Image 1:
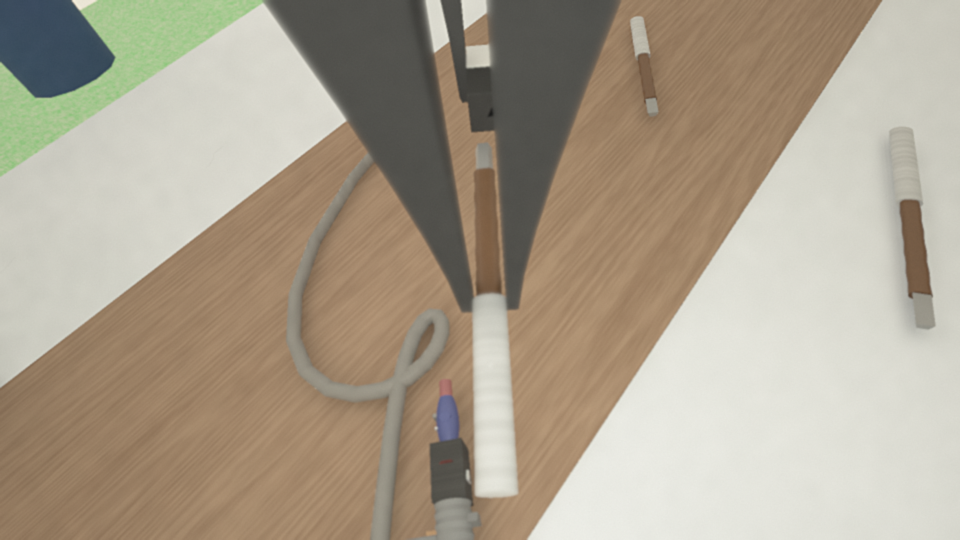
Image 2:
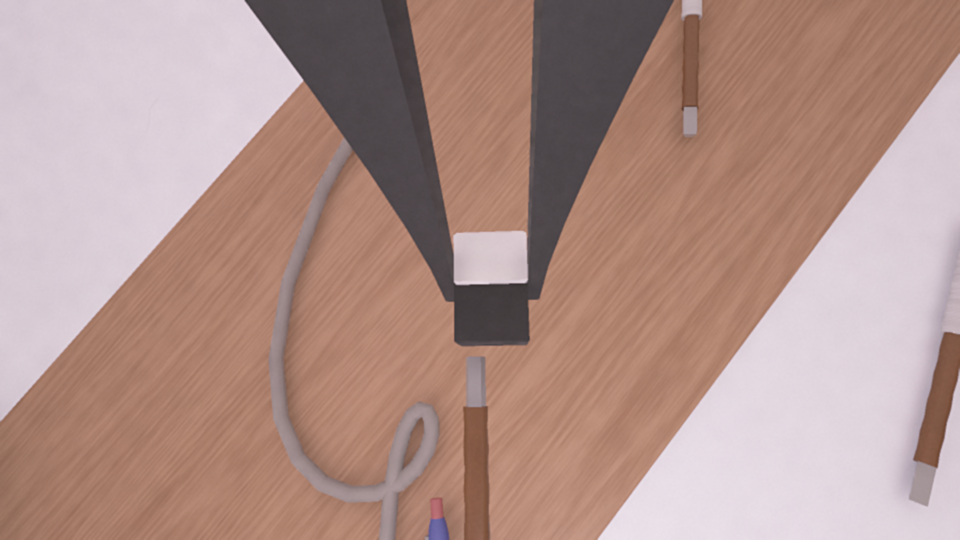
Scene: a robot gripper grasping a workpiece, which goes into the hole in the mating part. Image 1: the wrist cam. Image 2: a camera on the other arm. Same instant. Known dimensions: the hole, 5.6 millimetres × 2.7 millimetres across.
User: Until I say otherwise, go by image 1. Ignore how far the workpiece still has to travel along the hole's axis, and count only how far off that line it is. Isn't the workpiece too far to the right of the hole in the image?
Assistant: No
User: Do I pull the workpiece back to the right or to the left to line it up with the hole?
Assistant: right
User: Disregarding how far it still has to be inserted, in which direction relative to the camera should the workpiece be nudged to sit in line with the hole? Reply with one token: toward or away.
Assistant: toward
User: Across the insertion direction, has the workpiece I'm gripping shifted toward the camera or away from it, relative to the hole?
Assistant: It has shifted away from the camera.
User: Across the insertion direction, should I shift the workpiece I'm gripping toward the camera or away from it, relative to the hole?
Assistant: I should shift it toward the camera.
